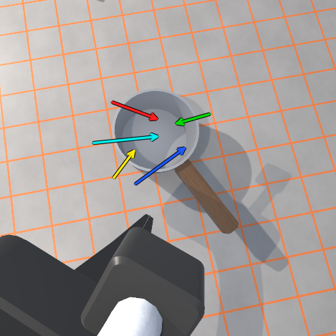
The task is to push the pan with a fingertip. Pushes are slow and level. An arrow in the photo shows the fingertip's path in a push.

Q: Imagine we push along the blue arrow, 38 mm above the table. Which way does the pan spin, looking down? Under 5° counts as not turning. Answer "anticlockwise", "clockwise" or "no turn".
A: anticlockwise
